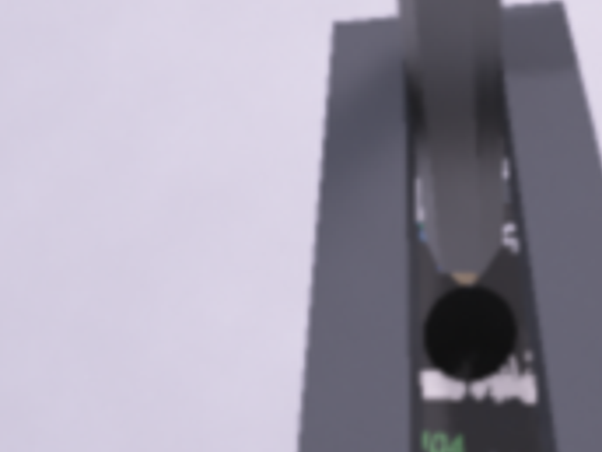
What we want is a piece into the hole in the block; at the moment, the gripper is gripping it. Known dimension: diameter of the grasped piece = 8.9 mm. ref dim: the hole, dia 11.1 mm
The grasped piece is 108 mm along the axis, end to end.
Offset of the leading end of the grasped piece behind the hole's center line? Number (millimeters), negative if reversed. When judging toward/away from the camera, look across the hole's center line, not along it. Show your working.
Leading end at (467, 283), hole at (470, 333)
Gap along the axis ≈ 3.1 mm
Pushed straight in, it lands at (468, 292)
Its miss has a component of 40.4 px away from the viewer
Scale that way ≈ 8.73 px/mm
Offset = 40.4 / 8.73 = 4.6 mm
So: 4.6
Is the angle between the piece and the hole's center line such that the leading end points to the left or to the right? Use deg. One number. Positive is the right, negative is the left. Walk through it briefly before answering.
Leading end at (467, 283)
50 mm back along its center line: (454, 83)
If it were straight, that would be at (450, 84)
The difference has a component of 3.6 px to the right
At about 10.91 px/mm, that's 3.6 / 10.91 = 0.3 mm
Its rear end leans asin(0.3 / 50) = 0° that way
So: 0
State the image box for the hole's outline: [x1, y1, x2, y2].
[422, 285, 517, 383]
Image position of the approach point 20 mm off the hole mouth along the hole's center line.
(464, 269)
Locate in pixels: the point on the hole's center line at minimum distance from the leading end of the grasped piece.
(469, 324)
